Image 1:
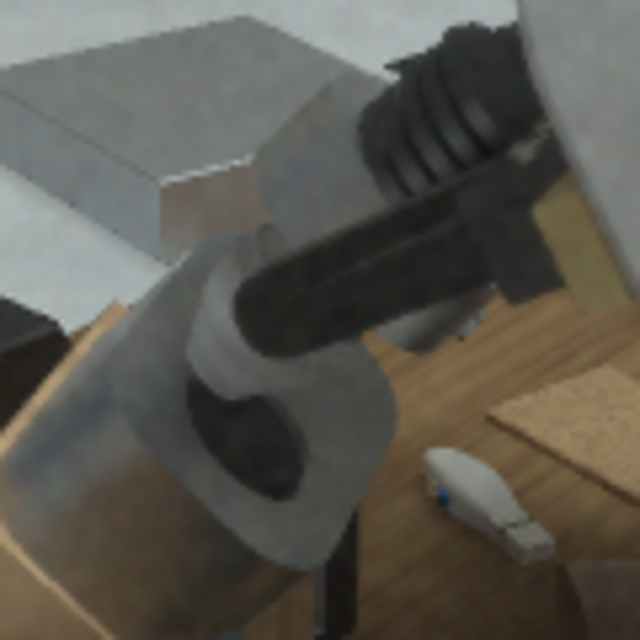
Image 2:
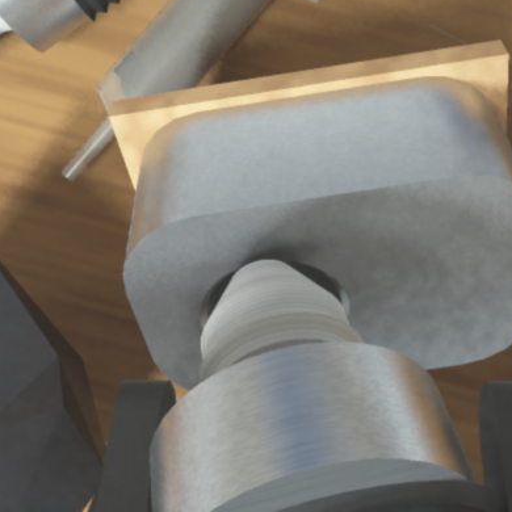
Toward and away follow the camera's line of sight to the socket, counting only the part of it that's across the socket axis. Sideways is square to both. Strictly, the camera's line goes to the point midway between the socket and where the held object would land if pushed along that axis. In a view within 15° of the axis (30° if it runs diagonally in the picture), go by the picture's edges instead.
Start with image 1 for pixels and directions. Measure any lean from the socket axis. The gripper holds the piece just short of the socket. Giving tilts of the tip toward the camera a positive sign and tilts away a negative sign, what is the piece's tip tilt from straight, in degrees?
+8°
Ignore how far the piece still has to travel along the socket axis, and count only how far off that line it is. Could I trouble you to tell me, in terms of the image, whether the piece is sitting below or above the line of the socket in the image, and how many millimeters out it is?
Above, 9.1 mm
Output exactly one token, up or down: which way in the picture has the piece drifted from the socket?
up
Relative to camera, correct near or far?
Far
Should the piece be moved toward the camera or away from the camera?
away from the camera
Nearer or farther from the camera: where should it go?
farther
